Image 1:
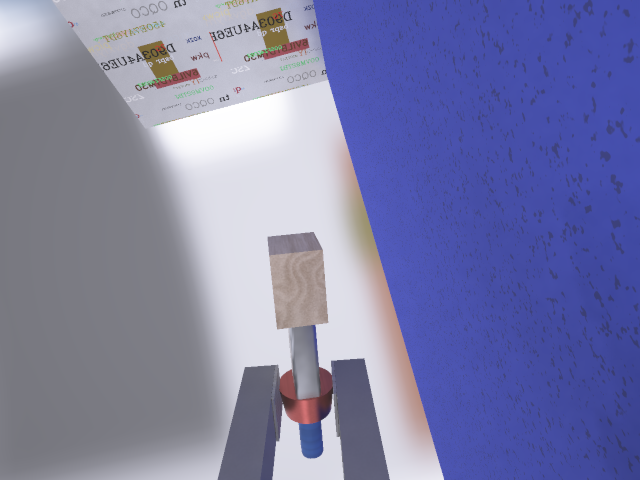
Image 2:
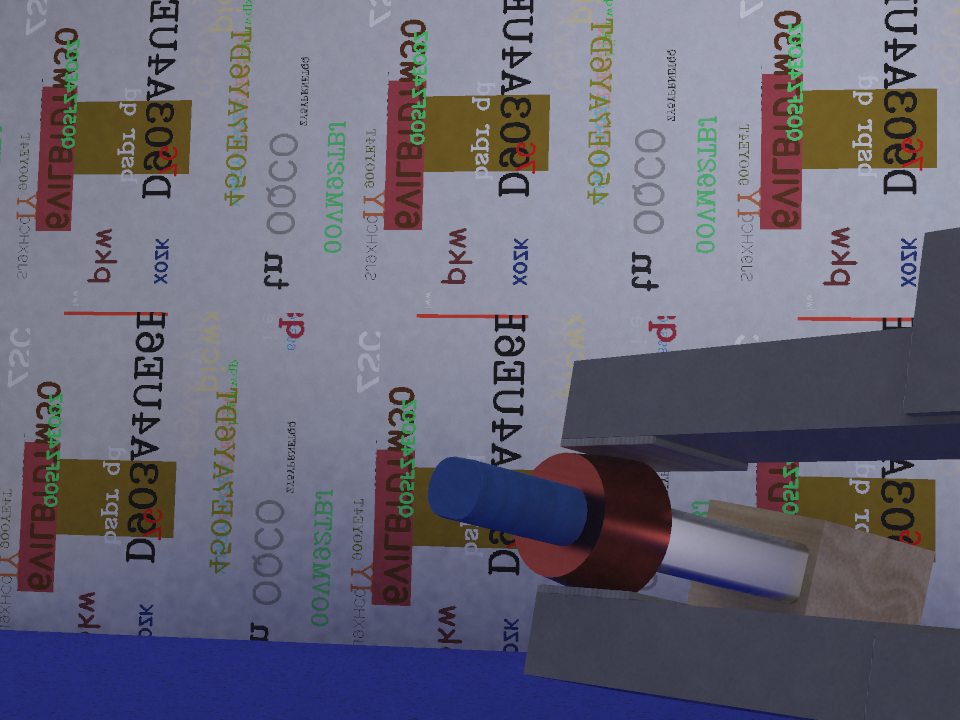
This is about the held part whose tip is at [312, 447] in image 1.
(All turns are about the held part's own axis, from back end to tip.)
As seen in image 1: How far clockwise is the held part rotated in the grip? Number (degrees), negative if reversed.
-7

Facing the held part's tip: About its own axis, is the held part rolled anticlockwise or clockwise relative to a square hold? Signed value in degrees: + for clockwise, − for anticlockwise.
7
